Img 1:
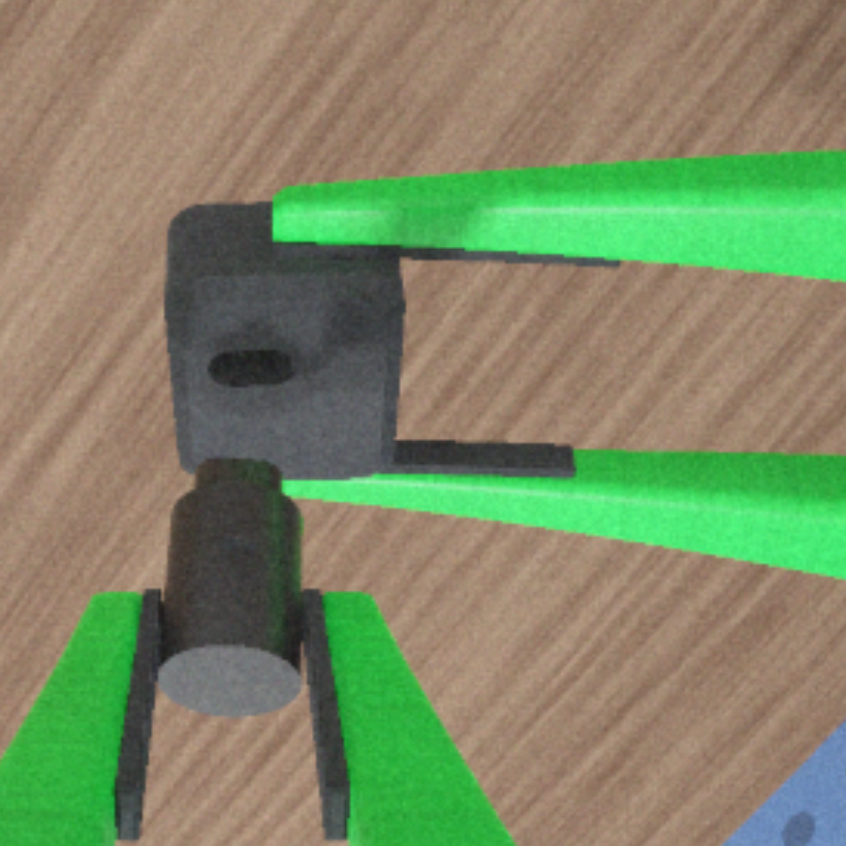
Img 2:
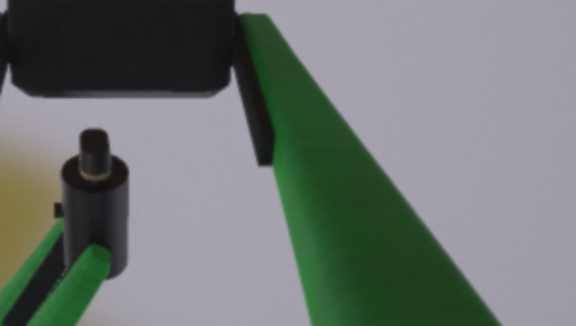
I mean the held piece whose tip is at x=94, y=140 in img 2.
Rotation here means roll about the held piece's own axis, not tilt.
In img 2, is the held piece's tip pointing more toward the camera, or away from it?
toward
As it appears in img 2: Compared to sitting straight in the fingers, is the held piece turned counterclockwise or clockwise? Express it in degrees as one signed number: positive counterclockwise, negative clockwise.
4
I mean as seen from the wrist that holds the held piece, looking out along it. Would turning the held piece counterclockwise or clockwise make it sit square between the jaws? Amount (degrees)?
counterclockwise, 4°
